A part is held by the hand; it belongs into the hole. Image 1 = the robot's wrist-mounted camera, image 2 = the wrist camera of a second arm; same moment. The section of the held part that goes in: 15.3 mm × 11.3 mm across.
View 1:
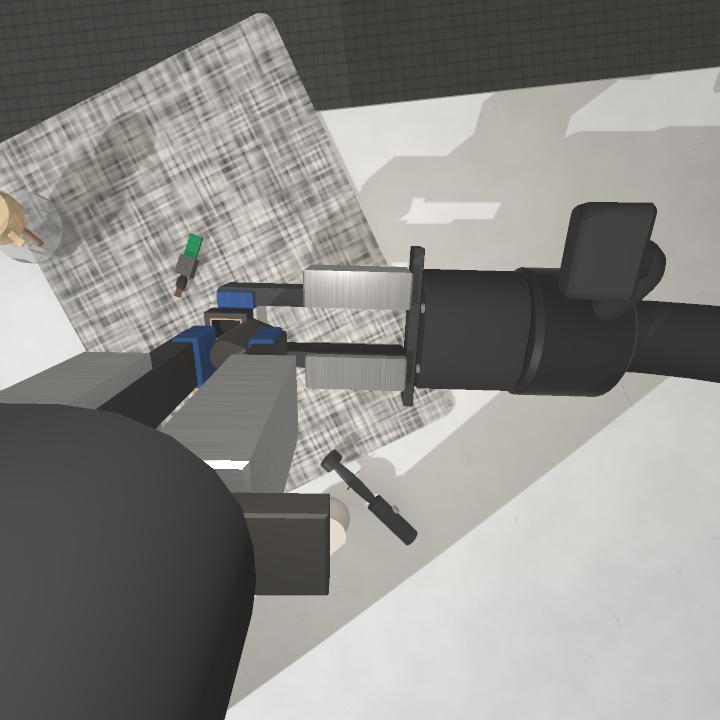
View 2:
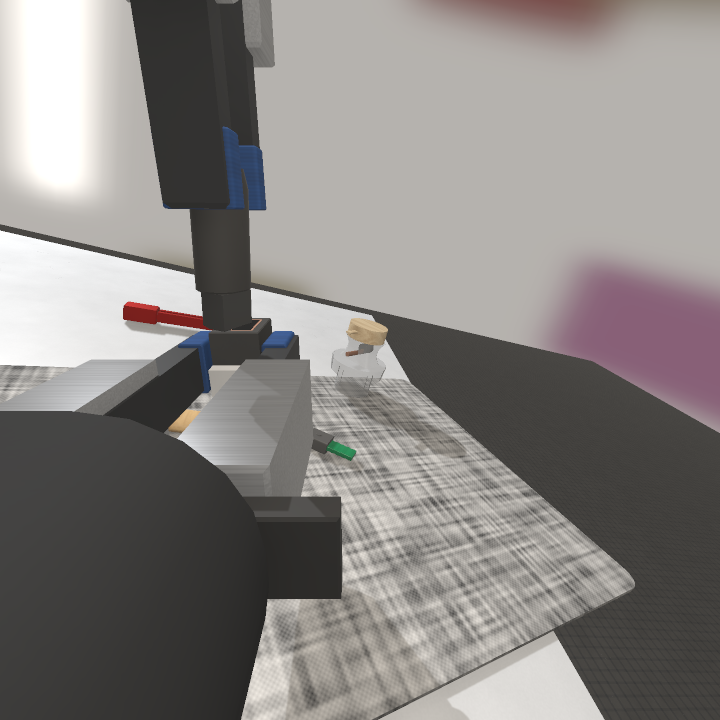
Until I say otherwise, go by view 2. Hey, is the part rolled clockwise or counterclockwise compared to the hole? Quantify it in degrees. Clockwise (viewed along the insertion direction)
clockwise, 22°
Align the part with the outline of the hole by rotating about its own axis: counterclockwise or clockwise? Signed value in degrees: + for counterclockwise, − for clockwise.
22
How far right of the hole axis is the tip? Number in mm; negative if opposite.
-5.8
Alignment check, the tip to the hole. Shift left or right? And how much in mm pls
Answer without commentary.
right, 5.8 mm
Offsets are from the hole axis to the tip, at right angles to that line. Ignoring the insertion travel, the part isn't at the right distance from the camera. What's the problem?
It's too close to the camera.
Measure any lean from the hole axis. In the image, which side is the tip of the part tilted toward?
Left
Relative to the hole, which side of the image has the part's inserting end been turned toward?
Left
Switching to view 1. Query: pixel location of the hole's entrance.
(226, 330)
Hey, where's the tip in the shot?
(261, 332)
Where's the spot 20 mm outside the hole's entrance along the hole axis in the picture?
(214, 340)
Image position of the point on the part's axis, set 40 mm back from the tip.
(239, 350)
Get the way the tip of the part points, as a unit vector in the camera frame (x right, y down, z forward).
[0.00, -0.28, 0.96]
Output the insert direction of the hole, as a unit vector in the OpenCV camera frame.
[-0.01, -0.34, 0.94]
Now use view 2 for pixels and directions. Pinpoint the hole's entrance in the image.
(241, 324)
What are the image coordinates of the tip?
(226, 325)
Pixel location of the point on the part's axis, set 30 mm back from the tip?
(221, 239)
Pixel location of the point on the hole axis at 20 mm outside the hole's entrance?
(236, 276)
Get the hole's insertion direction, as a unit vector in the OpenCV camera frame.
[0.00, 0.94, 0.35]
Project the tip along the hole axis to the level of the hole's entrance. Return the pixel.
(228, 339)
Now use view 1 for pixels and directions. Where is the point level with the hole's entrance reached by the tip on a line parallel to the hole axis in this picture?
(264, 329)
